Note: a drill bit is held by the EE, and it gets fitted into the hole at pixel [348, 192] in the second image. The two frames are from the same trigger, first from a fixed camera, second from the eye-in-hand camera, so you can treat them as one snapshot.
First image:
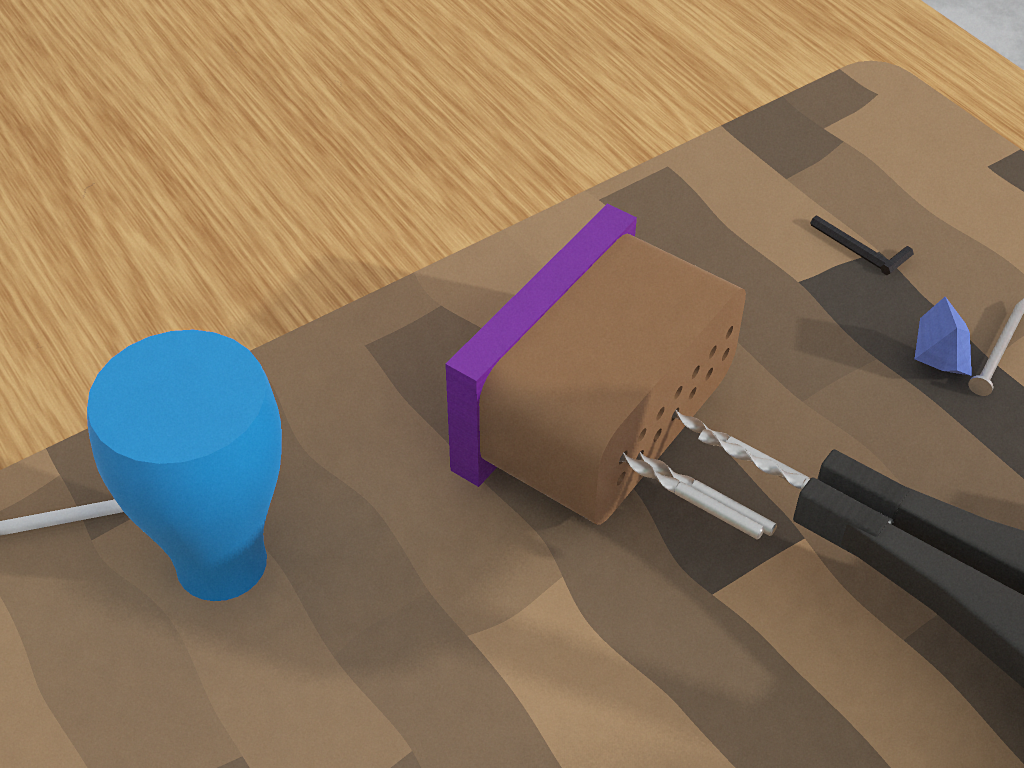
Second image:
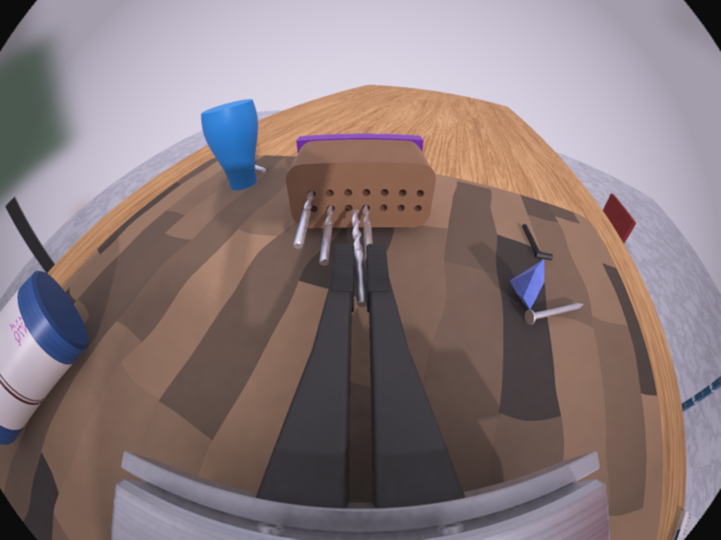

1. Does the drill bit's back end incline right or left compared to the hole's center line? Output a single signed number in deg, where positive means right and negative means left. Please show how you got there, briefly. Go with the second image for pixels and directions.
Leading end at (355, 211)
50 mm back along its center line: (361, 288)
If it were straight, that would be at (355, 288)
The difference has a component of 6.1 px right
At about 2.82 px/mm, that's 6.1 / 2.82 = 2.2 mm
Its back end leans asin(2.2 / 50) = 3° that way, so its leading end points left
Final answer: +3
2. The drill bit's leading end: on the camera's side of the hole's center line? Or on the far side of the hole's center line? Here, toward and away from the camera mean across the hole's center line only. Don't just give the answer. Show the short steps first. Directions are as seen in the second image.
The second image: leading end at (355, 211), hole at (348, 192)
The first image: leading end at (701, 433), hole at (660, 413)
Let g be the gap along the axis, d the offset away from the second image's camera, and s the offset to the right in the second image
s ≈ 3.9 mm
In the second image it looks 9.1 mm out along the axis: 0.48 g + 0.88 d - 0.03 s = 9.1
In the first image it looks 12.8 mm out along the axis: 0.96 g + 0.22 d + 0.18 s = 12.8
Solving: g = 11.7 mm, d = 4.1 mm
Final answer: far side
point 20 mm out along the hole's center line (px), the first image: (722, 446)
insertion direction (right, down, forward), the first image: [-0.81, -0.44, 0.38]
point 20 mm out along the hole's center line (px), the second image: (347, 213)
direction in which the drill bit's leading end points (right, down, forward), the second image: [-0.06, -0.71, 0.70]
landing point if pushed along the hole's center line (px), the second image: (355, 199)
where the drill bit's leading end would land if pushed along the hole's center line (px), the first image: (666, 415)
